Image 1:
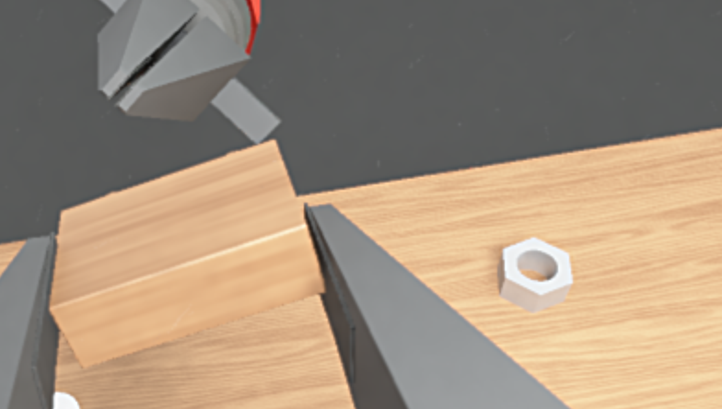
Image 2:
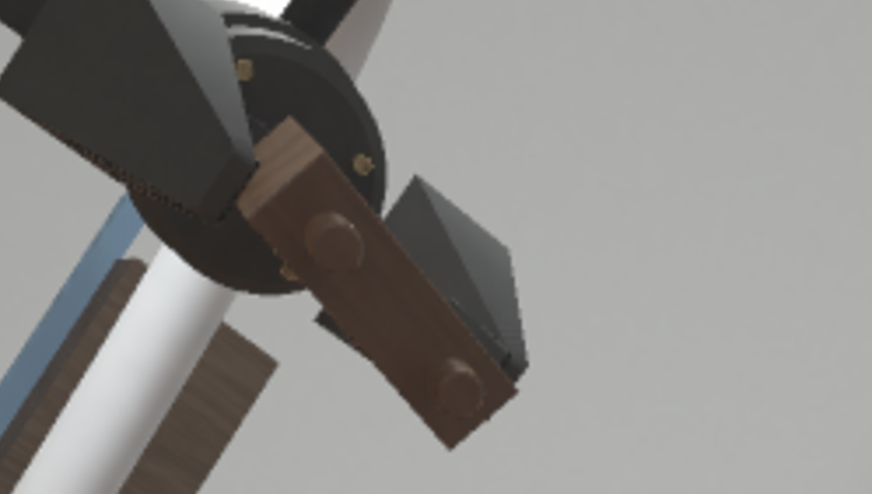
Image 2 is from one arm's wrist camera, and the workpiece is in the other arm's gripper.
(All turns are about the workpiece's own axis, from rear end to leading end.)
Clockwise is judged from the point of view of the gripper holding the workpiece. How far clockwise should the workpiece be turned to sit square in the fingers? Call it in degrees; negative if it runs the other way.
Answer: 14
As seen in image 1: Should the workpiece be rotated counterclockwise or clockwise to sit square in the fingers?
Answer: Clockwise
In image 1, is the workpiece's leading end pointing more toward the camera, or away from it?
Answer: Away
